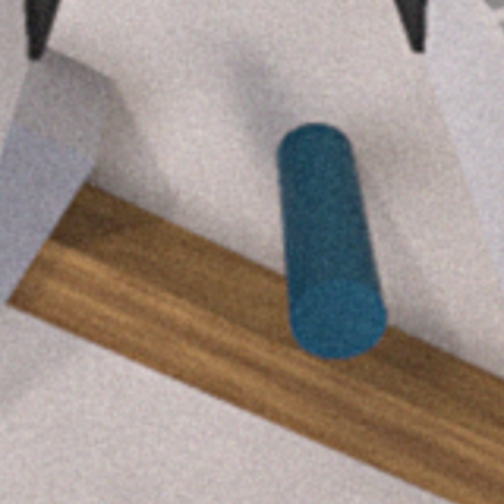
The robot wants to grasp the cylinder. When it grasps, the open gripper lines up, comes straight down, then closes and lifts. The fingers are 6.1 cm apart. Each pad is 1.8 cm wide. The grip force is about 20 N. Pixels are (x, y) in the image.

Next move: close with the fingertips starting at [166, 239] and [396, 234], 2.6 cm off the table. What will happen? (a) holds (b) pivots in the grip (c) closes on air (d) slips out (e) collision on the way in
a
